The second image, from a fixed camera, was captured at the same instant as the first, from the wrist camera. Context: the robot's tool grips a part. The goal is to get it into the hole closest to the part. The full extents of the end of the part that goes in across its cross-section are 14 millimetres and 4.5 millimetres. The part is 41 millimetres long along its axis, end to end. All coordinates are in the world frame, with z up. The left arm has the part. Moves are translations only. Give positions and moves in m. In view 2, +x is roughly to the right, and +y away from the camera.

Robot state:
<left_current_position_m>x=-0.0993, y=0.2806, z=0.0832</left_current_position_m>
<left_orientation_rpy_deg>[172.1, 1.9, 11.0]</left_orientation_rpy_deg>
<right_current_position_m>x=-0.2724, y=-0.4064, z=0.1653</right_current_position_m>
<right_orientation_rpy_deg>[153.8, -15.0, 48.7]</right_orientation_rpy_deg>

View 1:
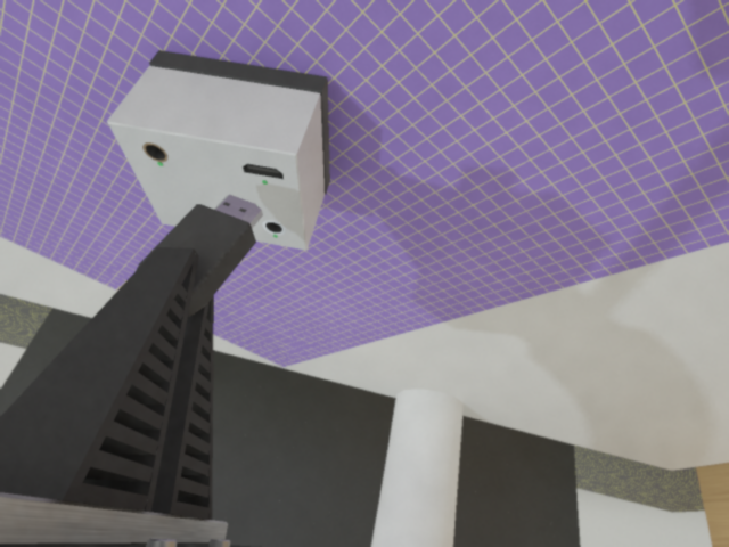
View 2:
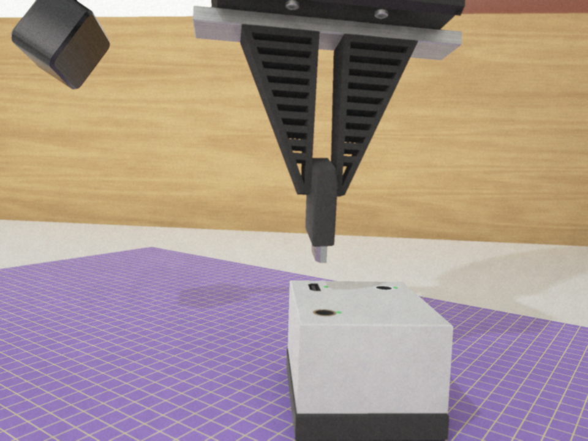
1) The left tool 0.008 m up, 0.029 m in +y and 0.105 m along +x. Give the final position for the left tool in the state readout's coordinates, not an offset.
x=0.0057, y=0.3096, z=0.0912
